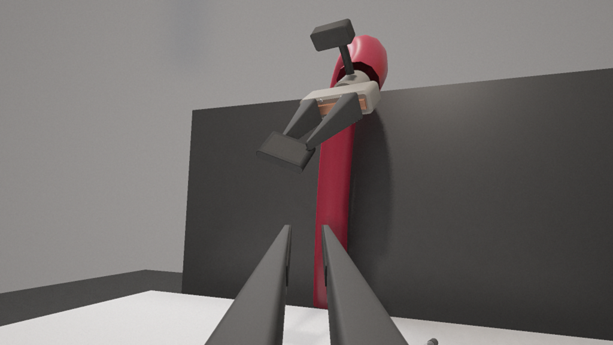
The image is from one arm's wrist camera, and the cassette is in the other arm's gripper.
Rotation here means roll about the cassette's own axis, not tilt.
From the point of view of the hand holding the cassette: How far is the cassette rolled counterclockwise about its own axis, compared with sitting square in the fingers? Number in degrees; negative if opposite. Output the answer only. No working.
30

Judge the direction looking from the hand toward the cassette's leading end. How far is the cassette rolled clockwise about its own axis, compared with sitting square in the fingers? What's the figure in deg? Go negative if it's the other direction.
-30

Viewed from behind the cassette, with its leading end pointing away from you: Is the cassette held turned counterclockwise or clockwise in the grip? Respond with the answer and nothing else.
Counterclockwise

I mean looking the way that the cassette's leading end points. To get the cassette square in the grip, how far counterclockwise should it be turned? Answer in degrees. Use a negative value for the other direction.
-30
